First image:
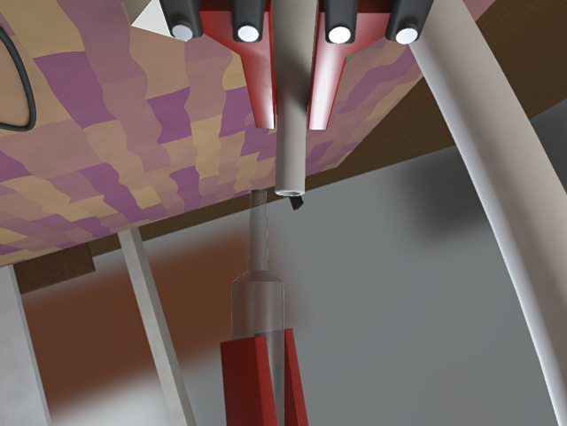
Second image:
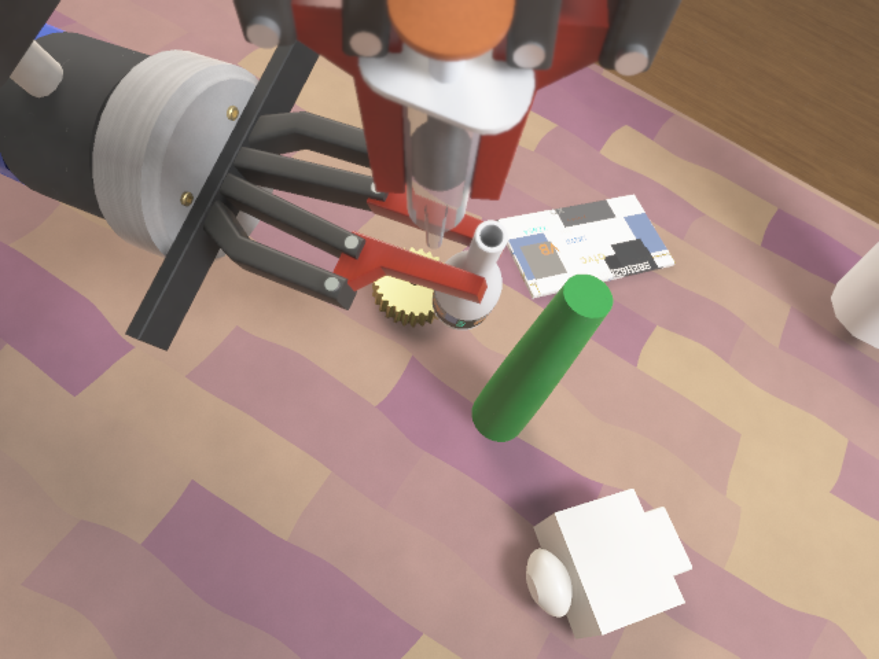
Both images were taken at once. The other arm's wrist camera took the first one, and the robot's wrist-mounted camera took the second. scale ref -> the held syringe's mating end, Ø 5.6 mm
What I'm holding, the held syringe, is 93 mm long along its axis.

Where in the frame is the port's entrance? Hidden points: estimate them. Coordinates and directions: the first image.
(289, 193)
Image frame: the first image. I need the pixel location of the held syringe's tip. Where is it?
(258, 191)
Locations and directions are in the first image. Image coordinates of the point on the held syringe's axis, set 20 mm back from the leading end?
(258, 263)
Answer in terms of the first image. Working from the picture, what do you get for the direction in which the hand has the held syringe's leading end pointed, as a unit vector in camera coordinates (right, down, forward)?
[0.00, -0.98, 0.18]
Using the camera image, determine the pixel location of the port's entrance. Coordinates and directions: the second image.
(491, 235)
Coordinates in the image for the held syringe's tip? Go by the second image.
(434, 241)
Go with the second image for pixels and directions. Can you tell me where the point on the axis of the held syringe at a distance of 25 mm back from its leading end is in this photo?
(436, 204)
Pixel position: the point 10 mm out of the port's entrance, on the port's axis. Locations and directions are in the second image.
(497, 224)
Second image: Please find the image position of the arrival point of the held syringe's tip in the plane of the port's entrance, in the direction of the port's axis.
(433, 243)
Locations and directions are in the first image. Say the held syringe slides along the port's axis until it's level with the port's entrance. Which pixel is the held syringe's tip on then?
(258, 183)
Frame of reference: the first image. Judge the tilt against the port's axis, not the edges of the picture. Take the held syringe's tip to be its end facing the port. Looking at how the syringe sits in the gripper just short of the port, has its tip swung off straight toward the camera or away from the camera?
Its tip has swung 3° away from the camera.
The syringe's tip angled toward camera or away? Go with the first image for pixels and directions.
away
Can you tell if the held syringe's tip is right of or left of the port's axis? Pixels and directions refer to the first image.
left
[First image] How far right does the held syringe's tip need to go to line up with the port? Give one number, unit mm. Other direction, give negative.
9.2
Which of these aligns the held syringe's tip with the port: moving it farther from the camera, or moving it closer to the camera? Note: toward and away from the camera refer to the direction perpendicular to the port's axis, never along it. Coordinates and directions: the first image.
farther
